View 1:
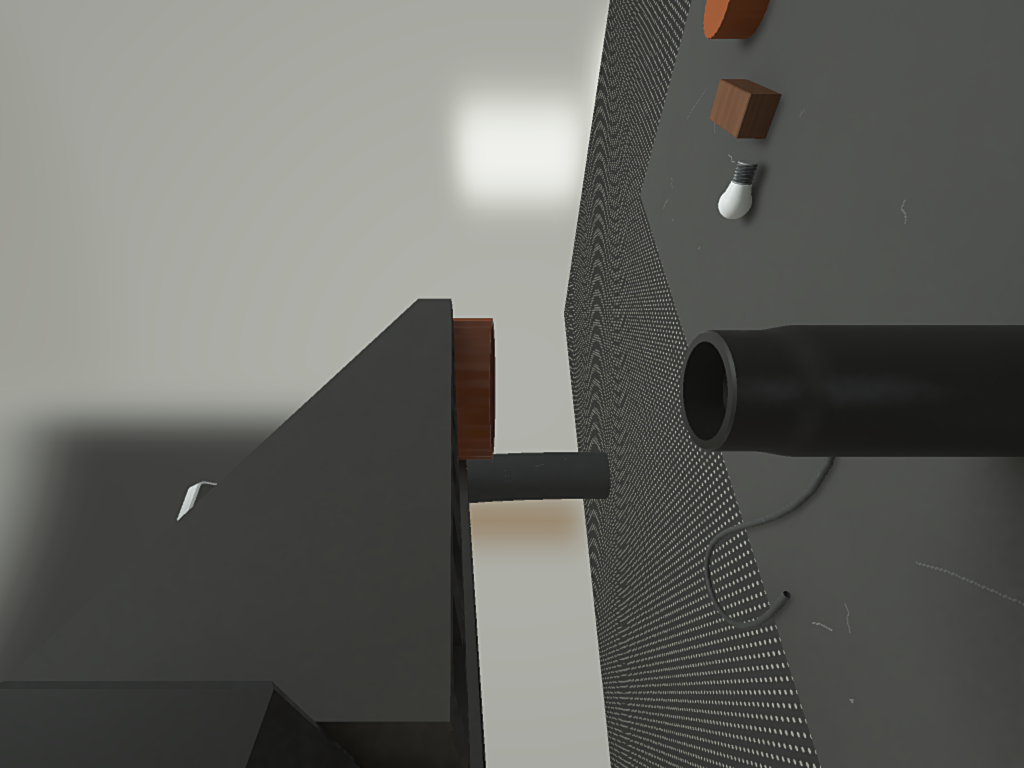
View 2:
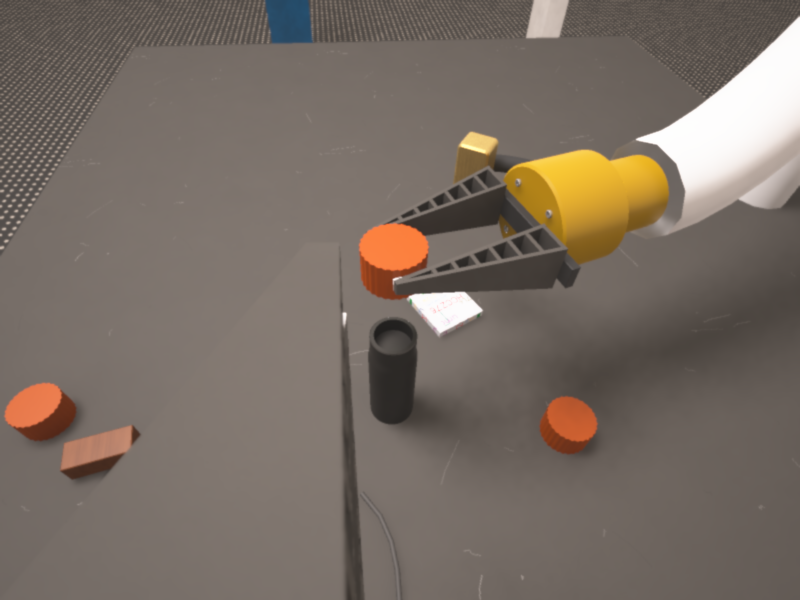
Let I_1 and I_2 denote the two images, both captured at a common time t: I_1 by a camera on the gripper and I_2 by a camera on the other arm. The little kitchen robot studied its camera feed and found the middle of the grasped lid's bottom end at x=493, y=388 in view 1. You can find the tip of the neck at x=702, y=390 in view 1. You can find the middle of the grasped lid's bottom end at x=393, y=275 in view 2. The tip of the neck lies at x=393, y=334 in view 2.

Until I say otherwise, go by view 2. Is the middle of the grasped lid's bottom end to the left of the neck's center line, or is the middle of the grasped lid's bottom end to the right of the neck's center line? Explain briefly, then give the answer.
Leading end at x=393, y=275, neck at x=393, y=334
Gap along the axis ≈ 60.4 mm
Pushed straight on, it lands at x=392, y=334
Its miss has a component of 1.1 px to the left
Scale that way ≈ 1.39 px/mm
Offset = 1.1 / 1.39 = 0.8 mm
=> Left
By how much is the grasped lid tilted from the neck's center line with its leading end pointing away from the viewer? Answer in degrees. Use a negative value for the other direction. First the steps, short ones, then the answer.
Leading end at x=393, y=275
20 mm back along its center line: x=393, y=251
If it were straight, that would be at x=394, y=251
The difference has a component of 0.2 px toward the viewer
At about 1.16 px/mm, that's 0.2 / 1.16 = 0.2 mm
Its back end leans asin(0.2 / 20) = 1° that way, so its leading end points away from the viewer
=> +1
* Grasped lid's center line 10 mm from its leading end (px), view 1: x=458, y=388
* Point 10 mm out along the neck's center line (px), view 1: x=668, y=390
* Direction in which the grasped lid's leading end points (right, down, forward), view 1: [1.00, 0.00, 0.00]
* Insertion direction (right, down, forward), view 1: [1.00, 0.00, 0.01]
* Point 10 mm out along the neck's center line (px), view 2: x=393, y=326
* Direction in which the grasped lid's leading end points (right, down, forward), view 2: [-0.02, 0.66, 0.75]
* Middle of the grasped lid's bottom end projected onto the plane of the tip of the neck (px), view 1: x=702, y=388
